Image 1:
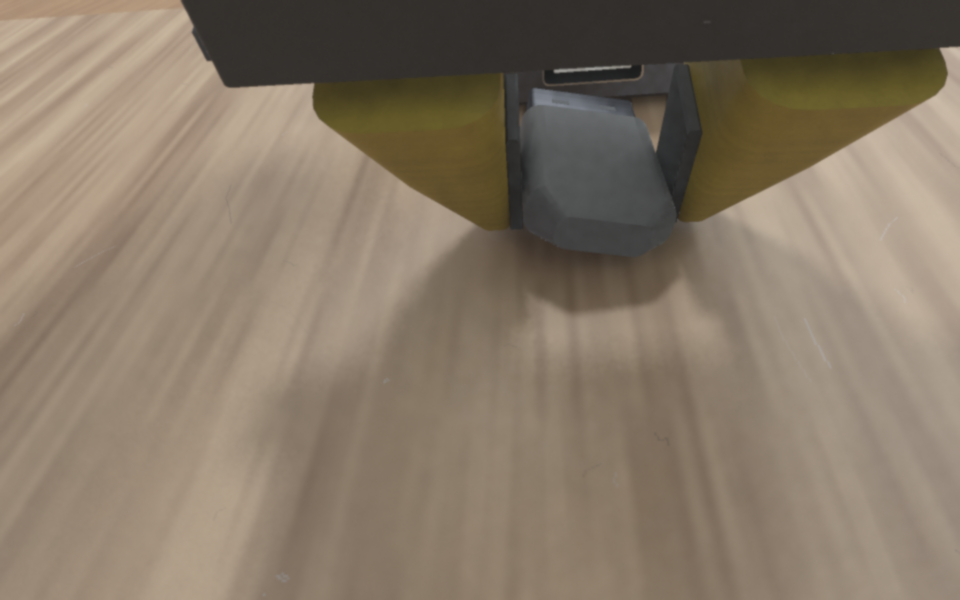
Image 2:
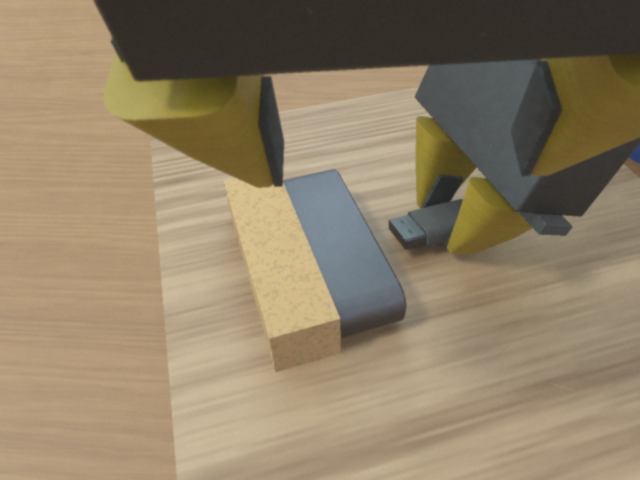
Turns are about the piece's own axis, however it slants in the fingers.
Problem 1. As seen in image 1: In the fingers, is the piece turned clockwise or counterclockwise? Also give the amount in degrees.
clockwise, 11°
